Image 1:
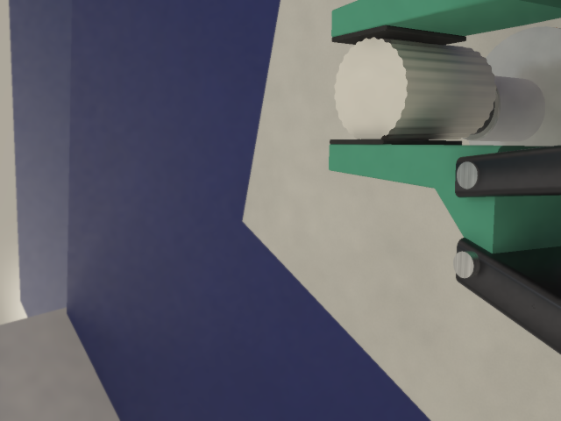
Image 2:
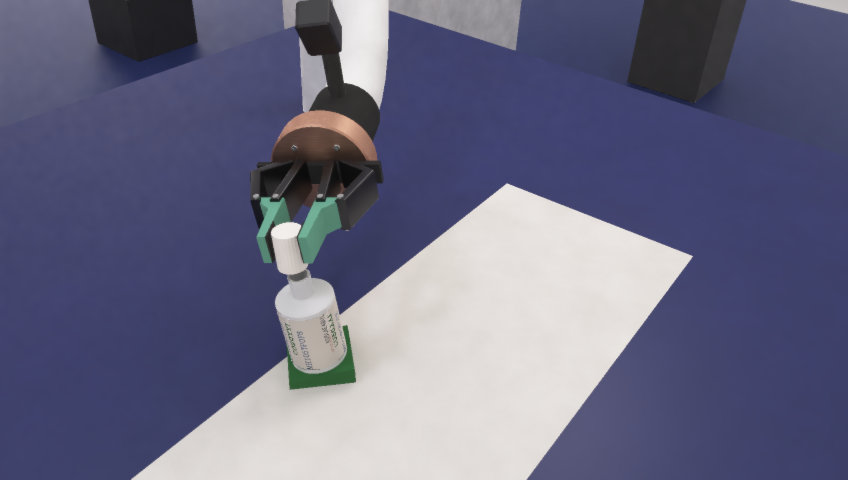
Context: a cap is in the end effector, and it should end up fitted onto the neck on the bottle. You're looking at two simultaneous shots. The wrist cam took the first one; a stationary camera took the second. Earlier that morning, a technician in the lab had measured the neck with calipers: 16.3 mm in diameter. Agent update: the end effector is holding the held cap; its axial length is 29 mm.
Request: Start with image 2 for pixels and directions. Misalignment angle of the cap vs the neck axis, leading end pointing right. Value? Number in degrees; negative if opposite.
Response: -4.0
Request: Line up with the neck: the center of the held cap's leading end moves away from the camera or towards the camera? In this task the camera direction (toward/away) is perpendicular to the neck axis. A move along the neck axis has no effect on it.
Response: towards
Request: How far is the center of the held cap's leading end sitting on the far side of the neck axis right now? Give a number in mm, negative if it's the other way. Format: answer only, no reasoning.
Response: +2.5
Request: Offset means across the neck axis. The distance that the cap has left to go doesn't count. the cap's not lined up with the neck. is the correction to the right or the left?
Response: to the right
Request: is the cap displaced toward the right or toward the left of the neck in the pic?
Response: toward the left
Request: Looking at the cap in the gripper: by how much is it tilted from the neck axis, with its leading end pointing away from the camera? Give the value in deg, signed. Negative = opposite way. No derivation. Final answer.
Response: -3.8
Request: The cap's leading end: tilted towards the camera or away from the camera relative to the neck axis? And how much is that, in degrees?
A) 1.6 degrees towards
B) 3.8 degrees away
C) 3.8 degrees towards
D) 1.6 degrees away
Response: C
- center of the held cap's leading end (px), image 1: (456, 93)
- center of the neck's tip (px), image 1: (472, 107)
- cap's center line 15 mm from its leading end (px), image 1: (414, 91)
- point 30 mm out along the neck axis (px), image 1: (379, 101)
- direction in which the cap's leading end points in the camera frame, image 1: [0.80, -0.08, 0.59]
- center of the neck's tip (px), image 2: (298, 274)
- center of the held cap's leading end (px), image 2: (293, 265)
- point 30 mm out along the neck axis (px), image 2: (289, 241)
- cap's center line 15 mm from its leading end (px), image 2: (289, 248)
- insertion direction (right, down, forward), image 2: [0.10, 0.79, 0.60]
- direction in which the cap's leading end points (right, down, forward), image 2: [0.06, 0.84, 0.54]
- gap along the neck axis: 7.3 mm
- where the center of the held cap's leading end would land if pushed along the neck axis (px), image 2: (295, 273)
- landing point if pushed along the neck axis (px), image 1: (477, 95)
